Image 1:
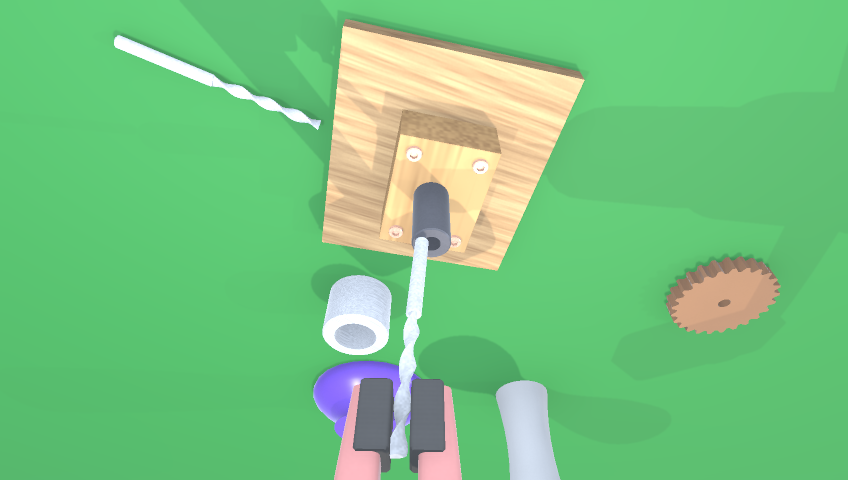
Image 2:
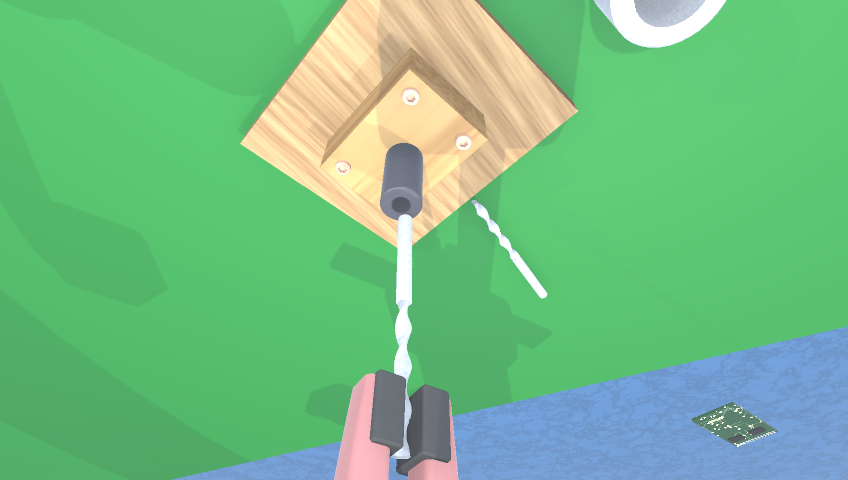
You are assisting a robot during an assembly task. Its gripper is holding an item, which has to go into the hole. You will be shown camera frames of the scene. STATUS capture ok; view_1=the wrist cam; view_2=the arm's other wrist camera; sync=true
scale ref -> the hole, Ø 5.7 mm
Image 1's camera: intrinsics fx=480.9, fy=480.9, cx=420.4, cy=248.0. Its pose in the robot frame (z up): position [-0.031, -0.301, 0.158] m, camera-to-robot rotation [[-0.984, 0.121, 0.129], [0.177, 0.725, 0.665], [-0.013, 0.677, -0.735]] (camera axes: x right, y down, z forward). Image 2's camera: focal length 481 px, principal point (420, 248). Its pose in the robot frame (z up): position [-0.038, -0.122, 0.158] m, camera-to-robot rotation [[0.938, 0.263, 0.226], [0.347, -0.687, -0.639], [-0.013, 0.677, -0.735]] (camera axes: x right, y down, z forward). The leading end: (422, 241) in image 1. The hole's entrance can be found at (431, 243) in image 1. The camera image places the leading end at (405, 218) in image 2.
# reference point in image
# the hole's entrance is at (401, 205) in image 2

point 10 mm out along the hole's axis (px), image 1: (431, 266)
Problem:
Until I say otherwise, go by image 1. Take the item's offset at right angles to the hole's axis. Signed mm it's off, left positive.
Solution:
2.9 mm
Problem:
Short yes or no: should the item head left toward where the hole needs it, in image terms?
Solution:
No
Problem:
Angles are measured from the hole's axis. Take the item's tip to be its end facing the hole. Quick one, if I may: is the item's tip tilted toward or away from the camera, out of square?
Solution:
Away
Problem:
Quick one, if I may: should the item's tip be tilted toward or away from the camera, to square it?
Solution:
Toward
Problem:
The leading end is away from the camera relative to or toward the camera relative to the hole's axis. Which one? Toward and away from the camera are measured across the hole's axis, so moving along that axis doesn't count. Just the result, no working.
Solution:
toward
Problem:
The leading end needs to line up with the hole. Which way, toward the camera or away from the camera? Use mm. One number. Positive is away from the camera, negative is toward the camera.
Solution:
2.5
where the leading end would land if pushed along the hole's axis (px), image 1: (422, 237)
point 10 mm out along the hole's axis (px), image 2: (399, 227)
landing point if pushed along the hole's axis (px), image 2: (405, 214)
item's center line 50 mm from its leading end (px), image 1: (405, 381)
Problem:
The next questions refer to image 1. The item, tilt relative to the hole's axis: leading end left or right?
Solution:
right
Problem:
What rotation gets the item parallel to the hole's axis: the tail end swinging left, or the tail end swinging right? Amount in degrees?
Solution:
right, 3.5 degrees
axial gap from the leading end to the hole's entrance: 1.7 mm
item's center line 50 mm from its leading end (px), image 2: (402, 376)
